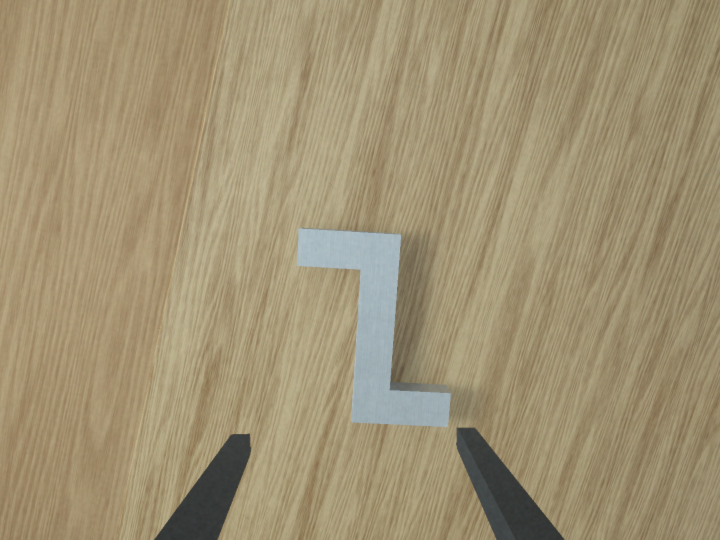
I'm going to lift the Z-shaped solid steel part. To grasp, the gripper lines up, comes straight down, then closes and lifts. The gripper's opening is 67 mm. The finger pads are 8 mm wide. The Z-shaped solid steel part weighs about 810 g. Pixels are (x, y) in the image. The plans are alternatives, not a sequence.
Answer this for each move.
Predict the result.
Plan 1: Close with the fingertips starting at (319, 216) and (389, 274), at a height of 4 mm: A finger hits the Z-shaped solid steel part on the way in.
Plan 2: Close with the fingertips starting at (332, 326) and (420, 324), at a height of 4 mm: It's held firmly, and lifts cleanly.
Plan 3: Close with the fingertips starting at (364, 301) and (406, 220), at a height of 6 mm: A finger hits the Z-shaped solid steel part on the way in.
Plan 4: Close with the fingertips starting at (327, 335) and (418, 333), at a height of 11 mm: It's held firmly, and lifts cleanly.
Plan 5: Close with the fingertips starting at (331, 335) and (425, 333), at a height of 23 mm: The fingers miss it, and close on air.
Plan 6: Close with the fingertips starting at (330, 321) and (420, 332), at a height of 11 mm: It's held firmly, and lifts cleanly.
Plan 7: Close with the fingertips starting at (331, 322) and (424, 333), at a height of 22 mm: The fingers miss it, and close on air.
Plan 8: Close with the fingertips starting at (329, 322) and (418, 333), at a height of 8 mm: It's held firmly, and lifts cleanly.
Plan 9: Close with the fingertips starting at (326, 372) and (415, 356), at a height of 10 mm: It swings in the fingers, since they grip too far from its center of mass.
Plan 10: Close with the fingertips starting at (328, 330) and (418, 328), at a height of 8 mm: It's held firmly, and lifts cleanly.
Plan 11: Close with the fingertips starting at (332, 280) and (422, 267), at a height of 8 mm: It swings in the fingers, since they grip too far from its center of mass.
